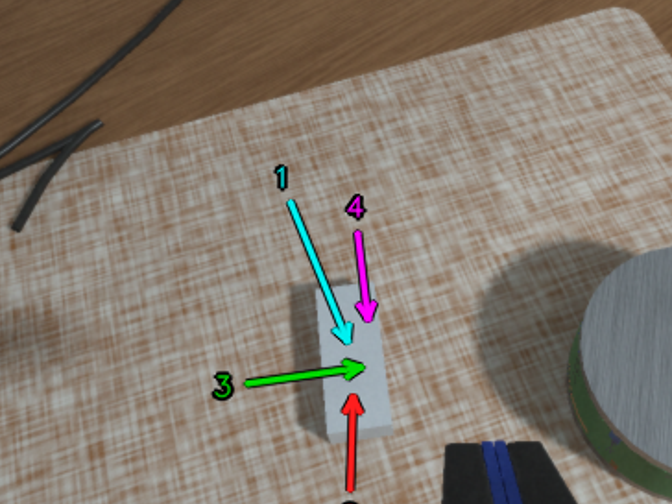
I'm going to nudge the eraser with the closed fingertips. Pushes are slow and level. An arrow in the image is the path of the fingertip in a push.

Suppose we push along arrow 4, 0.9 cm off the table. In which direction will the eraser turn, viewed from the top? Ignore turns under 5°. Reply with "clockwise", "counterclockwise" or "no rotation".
clockwise

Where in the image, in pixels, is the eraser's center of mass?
(353, 359)

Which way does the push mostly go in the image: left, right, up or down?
down
